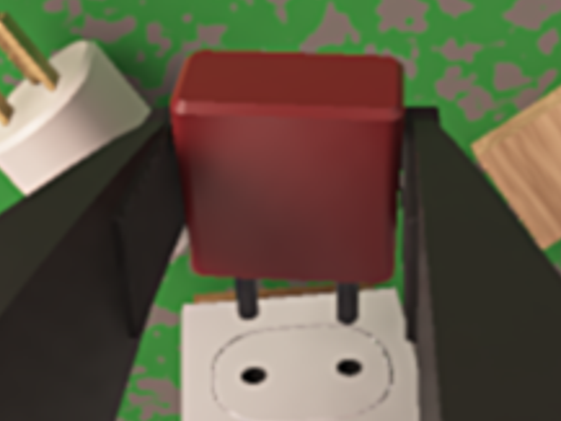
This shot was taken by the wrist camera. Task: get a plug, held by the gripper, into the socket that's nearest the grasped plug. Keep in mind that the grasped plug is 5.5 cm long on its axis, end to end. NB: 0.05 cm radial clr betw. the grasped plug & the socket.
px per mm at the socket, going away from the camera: 3.4
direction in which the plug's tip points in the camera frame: [-0.04, 0.77, 0.63]
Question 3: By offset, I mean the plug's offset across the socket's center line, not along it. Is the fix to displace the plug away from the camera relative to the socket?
No
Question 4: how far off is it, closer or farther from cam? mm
farther, 2 mm
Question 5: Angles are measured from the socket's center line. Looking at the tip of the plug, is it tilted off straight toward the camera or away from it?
Away
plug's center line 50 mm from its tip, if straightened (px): (287, 77)
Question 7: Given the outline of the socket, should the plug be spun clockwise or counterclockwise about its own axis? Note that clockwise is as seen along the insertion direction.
counterclockwise
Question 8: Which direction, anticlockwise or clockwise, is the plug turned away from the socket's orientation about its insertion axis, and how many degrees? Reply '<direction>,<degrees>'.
clockwise,10
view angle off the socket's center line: 48°
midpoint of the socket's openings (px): (301, 371)
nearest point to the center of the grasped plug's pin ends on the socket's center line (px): (298, 323)
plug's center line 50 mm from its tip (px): (290, 102)
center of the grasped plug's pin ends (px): (297, 316)
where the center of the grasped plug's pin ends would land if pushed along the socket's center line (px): (300, 364)
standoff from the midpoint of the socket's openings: 12 mm
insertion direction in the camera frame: [-0.02, 0.87, 0.50]
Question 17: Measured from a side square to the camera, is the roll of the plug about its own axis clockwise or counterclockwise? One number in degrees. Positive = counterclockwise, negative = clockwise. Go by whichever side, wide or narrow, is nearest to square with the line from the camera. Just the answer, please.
-6
